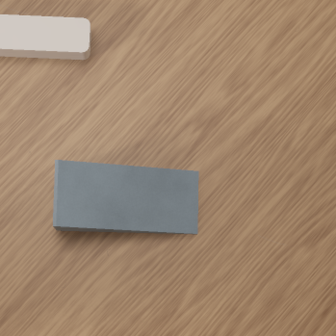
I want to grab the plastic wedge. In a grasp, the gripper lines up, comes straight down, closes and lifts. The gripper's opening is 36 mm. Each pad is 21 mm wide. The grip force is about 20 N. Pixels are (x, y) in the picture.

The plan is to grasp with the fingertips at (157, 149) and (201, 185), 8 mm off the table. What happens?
It slips out of the fingers as they lift.
